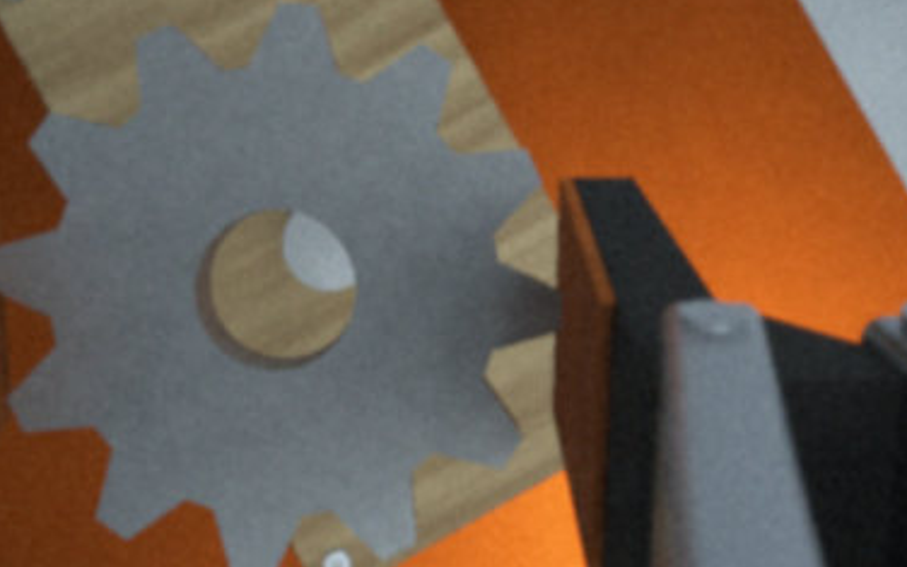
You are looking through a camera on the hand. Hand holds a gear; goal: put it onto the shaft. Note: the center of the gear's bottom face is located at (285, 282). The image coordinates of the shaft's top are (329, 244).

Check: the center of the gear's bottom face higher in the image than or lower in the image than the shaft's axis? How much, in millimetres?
Lower, 0.5 mm
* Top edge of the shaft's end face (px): (329, 197)
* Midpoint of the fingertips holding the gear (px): (280, 296)
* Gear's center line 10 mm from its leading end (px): (276, 289)
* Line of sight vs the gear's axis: 6 deg
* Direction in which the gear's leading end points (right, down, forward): [0.01, 0.03, 1.00]
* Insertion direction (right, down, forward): [0.00, 0.03, 1.00]

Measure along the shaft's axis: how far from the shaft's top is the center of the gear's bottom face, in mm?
Hard to tell when looking along the axis: roughly 71 to 96 mm. A side view would help.
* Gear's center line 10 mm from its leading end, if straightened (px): (277, 289)
